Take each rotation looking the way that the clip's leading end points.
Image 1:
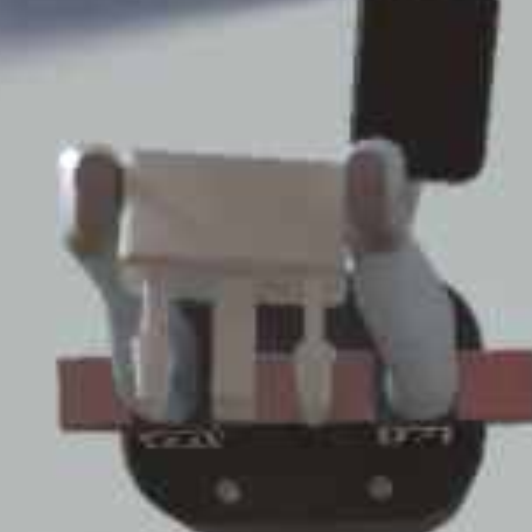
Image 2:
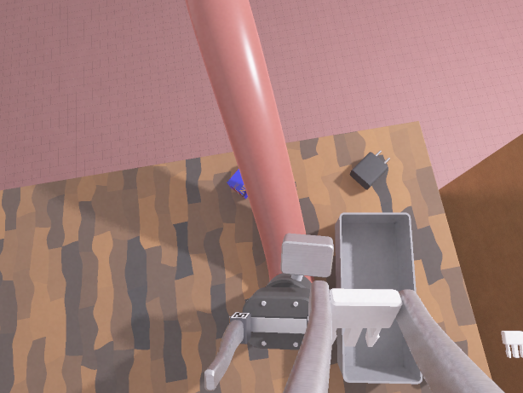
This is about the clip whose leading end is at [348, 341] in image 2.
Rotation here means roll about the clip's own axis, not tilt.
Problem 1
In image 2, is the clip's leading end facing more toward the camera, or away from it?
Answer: Away
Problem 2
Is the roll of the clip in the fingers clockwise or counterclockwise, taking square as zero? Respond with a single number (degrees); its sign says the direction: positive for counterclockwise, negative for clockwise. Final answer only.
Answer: 6
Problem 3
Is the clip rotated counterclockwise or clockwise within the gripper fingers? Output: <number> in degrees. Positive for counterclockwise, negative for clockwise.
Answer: 6
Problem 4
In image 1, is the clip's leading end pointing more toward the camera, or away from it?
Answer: Toward
